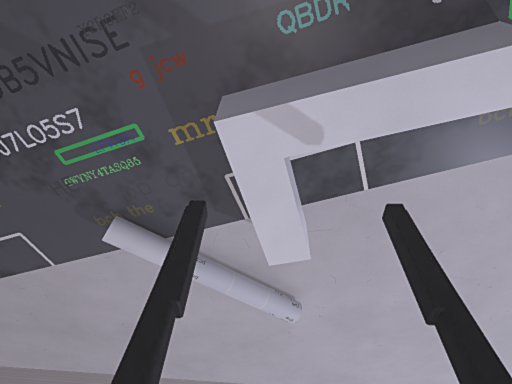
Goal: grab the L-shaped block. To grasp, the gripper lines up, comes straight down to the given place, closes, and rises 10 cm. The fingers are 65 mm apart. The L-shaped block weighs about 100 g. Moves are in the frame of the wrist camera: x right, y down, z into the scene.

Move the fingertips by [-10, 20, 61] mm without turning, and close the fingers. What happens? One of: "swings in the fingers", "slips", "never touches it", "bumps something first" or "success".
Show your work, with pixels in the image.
Open fingertips: [205, 237] and [321, 240]
Their height above the table: 15 mm
Way in: clear.
The fingers overlap it by 13 mm from their tips.
Width at the pads: 23 mm
Once gripped, the pads press on it head-on.
Weight: about 100 g
Center of mass: [324, 140], 63 mm horizontally from the middle of where it's gripped
The pads can hold that.
Answer: success

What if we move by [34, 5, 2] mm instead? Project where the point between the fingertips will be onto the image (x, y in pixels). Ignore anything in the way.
[384, 221]
